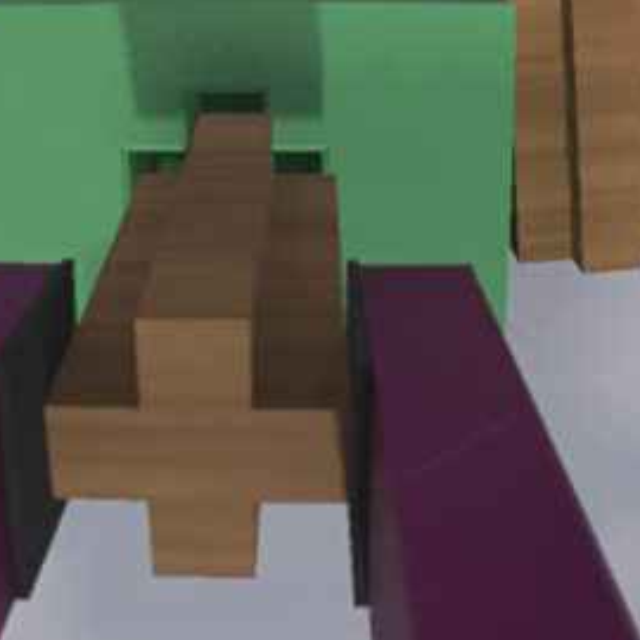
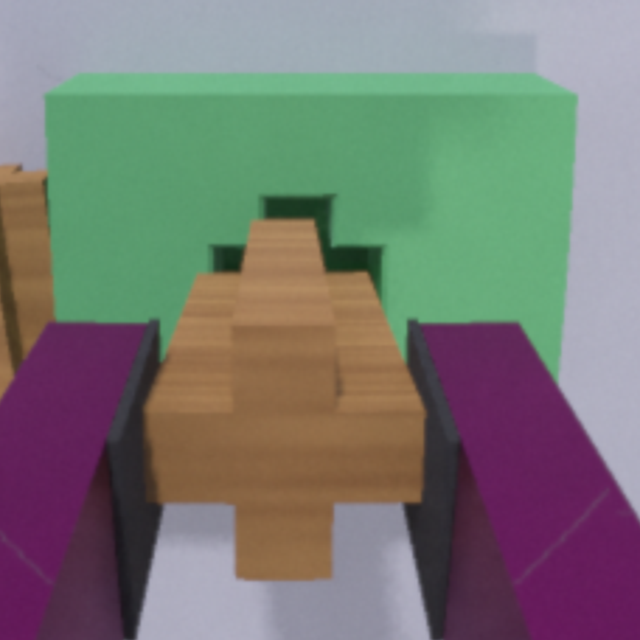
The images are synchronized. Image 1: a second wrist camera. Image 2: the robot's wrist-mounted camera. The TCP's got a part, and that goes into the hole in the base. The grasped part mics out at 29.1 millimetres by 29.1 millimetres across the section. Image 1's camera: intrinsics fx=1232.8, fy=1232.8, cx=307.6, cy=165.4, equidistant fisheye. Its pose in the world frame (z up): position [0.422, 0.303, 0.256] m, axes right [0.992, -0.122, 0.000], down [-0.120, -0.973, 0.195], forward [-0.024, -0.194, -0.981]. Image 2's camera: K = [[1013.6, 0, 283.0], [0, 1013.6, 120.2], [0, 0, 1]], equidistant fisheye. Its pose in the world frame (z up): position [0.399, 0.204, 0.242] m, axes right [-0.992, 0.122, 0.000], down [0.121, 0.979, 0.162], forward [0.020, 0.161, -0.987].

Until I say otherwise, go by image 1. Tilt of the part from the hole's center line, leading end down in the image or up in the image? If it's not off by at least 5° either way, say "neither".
Up
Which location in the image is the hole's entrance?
(225,190)
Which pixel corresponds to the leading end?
(238,207)
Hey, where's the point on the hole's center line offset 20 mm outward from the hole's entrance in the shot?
(215,220)
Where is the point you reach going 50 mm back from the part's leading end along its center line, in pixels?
(213,357)
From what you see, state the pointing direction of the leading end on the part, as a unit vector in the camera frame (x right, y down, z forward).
[0.00, -0.30, 0.95]
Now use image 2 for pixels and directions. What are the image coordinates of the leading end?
(282,302)
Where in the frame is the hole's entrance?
(298,281)
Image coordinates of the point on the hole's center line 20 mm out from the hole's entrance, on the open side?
(299,320)
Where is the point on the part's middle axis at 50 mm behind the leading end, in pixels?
(283,394)
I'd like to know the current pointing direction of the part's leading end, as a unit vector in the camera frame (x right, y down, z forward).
[0.00, -0.05, 1.00]
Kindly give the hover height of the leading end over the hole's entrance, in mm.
11.8 mm
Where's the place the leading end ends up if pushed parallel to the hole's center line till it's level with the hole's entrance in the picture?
(282,281)
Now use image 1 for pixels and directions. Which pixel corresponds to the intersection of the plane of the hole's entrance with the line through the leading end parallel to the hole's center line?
(242,190)
